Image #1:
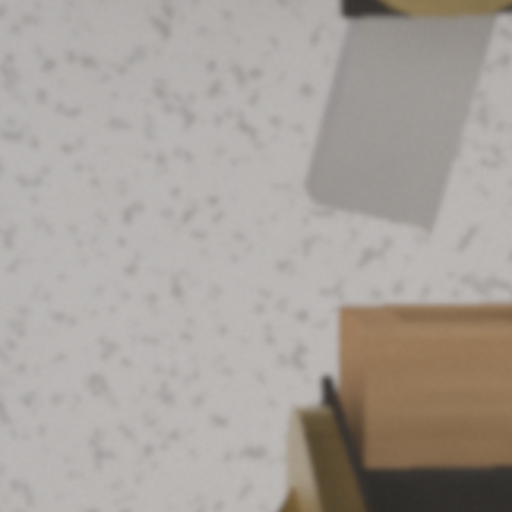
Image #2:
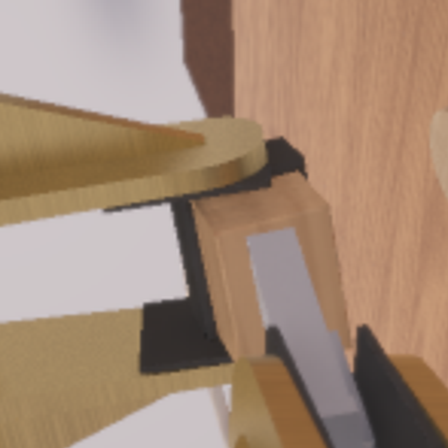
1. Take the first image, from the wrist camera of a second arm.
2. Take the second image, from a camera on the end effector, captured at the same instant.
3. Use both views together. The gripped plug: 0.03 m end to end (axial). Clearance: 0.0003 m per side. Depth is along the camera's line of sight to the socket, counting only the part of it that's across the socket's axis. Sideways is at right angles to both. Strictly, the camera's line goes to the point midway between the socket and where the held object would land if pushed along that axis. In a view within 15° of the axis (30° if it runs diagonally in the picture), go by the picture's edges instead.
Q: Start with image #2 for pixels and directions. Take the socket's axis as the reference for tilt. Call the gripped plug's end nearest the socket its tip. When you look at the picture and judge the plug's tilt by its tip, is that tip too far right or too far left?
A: The tip is too far right.
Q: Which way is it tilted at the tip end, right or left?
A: right
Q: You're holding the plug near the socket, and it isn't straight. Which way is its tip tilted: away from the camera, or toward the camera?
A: toward
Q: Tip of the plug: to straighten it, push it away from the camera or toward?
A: Away
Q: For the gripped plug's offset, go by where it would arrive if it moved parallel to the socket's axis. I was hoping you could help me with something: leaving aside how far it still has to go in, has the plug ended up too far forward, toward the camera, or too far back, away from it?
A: forward
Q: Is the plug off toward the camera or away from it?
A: toward
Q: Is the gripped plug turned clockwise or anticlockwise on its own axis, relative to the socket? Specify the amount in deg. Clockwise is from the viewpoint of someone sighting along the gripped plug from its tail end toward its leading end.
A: anticlockwise, 2 degrees
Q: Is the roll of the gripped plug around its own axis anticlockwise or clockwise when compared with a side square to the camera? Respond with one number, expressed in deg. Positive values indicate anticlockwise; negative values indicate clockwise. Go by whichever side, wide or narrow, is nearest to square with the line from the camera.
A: -5
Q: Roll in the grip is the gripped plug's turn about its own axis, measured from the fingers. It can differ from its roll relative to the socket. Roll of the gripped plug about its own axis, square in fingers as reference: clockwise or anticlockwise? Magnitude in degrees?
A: anticlockwise, 14 degrees
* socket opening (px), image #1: (460, 316)
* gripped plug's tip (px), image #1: (366, 210)
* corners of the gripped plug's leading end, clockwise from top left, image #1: (302, 189), (419, 216), (433, 231), (310, 203)
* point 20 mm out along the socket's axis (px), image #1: (462, 114)
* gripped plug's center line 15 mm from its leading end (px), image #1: (410, 57)
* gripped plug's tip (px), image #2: (275, 268)
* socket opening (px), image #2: (285, 293)
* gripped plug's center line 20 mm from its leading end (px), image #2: (312, 390)
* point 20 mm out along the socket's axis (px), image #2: (341, 369)
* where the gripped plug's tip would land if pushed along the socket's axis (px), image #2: (248, 232)
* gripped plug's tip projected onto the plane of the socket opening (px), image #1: (366, 324)
